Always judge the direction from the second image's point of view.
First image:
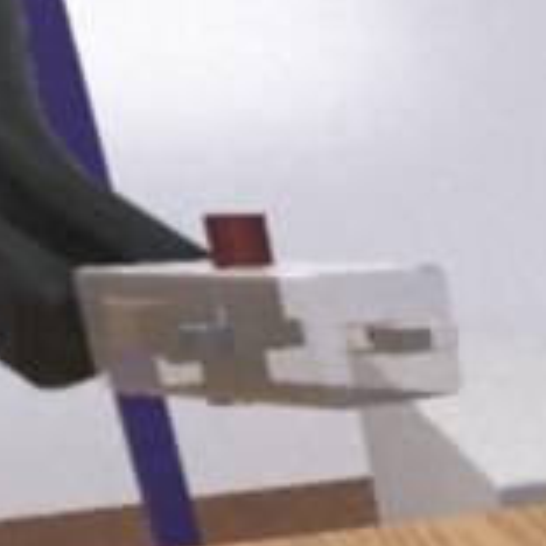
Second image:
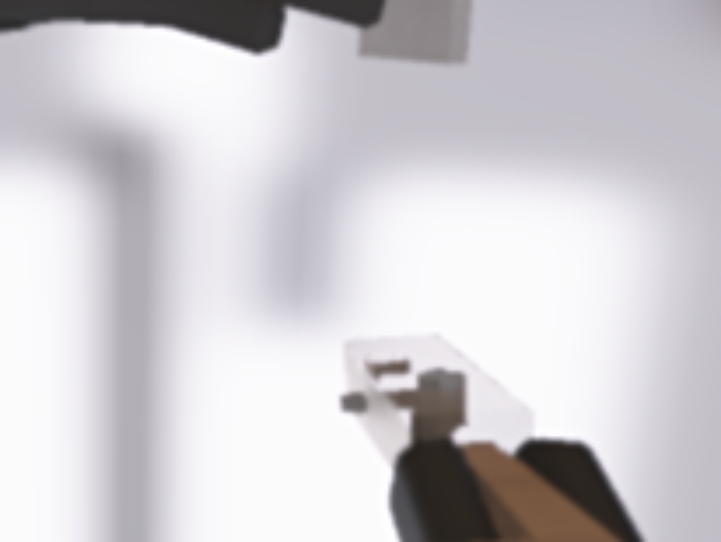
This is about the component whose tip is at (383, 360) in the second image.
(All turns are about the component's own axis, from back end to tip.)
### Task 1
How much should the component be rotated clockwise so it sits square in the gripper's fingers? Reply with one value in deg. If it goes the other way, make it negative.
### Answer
4
